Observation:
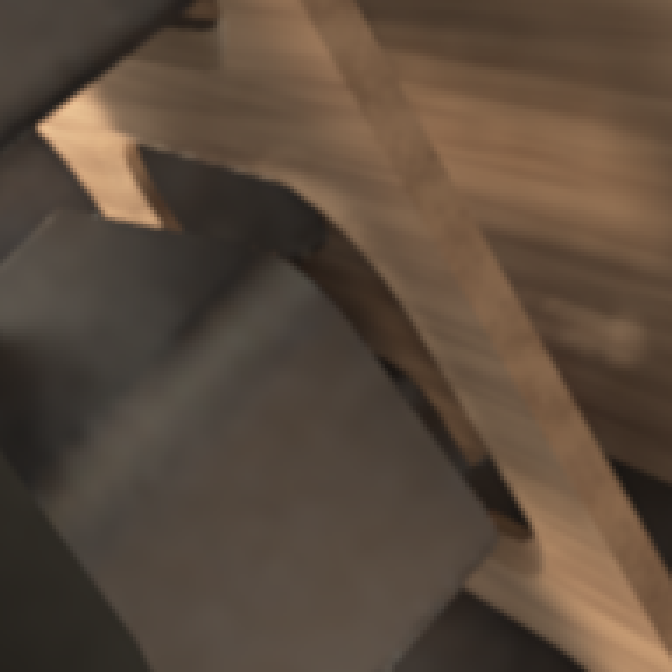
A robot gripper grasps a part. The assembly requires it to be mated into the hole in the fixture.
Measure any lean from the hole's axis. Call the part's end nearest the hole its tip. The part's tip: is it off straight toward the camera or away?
Away, by 3°.
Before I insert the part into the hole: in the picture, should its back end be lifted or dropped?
Lifted
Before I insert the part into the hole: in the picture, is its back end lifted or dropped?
Dropped
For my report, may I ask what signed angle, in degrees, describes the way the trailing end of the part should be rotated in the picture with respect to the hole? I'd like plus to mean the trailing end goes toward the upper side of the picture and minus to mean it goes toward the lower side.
+6°
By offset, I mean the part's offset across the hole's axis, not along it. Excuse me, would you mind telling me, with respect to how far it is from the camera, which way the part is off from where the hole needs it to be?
Too near the camera
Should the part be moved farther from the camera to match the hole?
Yes
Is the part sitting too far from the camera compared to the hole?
No
